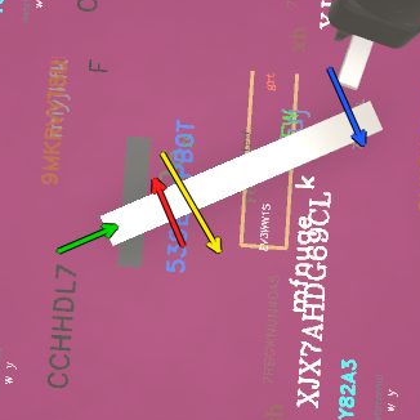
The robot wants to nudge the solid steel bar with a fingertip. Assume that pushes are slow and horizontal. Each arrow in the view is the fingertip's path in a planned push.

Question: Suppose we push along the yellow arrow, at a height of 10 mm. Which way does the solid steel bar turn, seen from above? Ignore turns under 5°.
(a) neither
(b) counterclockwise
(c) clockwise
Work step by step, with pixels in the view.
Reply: The push goes from [162, 154] to [218, 250].
In the view, it goes mostly down.
The center of mass is at [241, 173].
The push's line passes left of the center of mass.
Pushing down, left of the center of mass, turns it counterclockwise.
Answer: b
